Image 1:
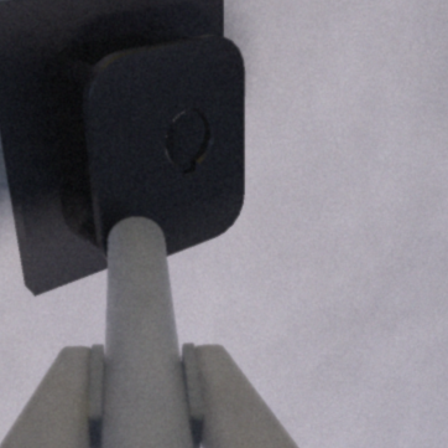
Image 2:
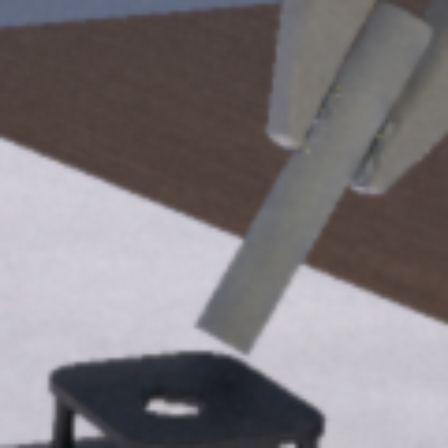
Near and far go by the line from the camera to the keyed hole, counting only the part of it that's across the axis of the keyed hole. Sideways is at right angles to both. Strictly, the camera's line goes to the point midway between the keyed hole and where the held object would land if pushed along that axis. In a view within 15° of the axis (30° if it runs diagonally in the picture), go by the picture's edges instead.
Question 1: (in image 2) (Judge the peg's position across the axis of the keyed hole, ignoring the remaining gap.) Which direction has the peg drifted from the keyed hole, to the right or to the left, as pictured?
It has drifted to the right.
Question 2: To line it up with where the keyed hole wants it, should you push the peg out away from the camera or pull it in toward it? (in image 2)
Pull in
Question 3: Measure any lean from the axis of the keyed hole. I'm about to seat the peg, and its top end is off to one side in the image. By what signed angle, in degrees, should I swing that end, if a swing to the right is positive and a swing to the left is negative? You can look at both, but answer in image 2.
-26.8°
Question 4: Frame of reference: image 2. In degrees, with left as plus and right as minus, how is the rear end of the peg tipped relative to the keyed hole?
-26.8°
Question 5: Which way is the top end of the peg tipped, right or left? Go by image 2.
It's tipped right.
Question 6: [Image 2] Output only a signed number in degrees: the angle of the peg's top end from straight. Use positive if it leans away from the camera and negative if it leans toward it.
16.7
